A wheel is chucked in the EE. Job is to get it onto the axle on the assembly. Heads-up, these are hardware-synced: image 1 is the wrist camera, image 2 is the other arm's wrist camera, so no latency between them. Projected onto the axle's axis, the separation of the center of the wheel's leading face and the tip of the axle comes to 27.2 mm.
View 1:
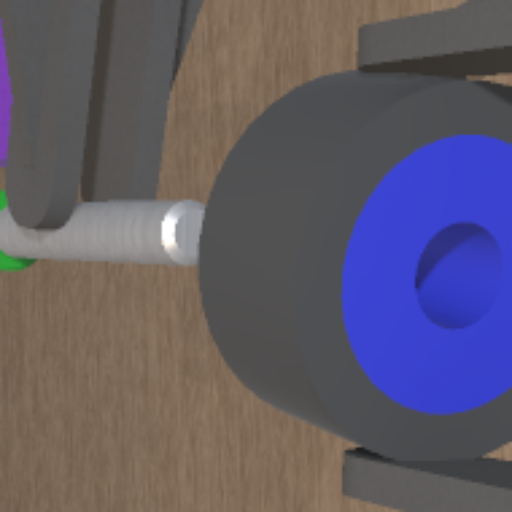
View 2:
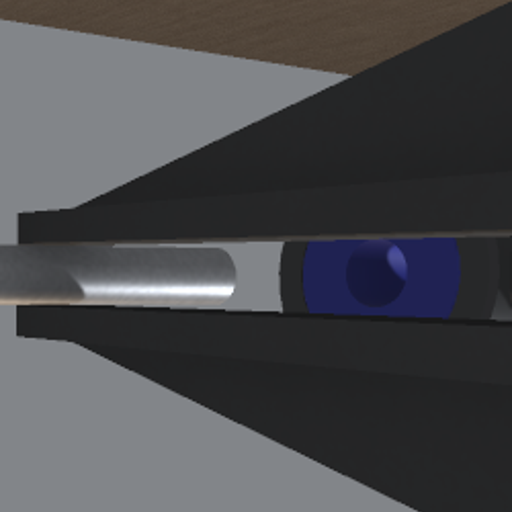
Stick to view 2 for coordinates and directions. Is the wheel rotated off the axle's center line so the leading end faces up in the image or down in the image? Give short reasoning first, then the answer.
Leading end at [375, 273]
10 mm back along its center line: [421, 276]
If it were straight, that would be at [430, 273]
The difference has a component of 3.2 px down in the image
At about 6.86 px/mm, that's 3.2 / 6.86 = 0.5 mm
Its tail end leans asin(0.5 / 10) = 3° that way, so its leading end points up in the image
Final answer: Up
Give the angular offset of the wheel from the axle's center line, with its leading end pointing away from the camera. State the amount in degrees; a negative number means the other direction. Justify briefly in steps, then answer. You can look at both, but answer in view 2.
Leading end at [375, 273]
10 mm back along its center line: [421, 276]
If it were straight, that would be at [430, 273]
The difference has a component of 7.7 px away from the camera
At about 5.63 px/mm, that's 7.7 / 5.63 = 1.4 mm
Its tail end leans asin(1.4 / 10) = 8° that way, so its leading end points towards the camera
Final answer: -8
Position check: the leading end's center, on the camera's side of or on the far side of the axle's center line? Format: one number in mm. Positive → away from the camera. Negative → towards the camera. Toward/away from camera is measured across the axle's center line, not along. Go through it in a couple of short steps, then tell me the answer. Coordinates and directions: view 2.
View 2: leading end at [375, 273], axle at [223, 276]
View 1: leading end at [347, 247], axle at [194, 232]
Let g be the gap along the axis, d the offset away from view 2's camera, and s the offset downward in view 2
s ≈ -0.6 mm
In view 2 it looks 20.5 mm out along the axis: 0.78 g - 0.63 d = 20.5
In view 1 it looks 1.2 mm across the axis (down is positive): 1.0 d - 0.02 s = 1.2
Solving: g = 27.2 mm, d = 1.2 mm
Final answer: 1.2
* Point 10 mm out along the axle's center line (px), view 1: [244, 233]
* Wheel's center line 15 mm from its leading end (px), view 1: [442, 271]
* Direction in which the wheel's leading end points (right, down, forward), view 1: [-0.42, -0.15, 0.90]
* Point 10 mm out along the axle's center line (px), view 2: [283, 276]
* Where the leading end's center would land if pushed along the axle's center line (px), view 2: [217, 271]
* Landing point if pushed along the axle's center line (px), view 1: [198, 243]
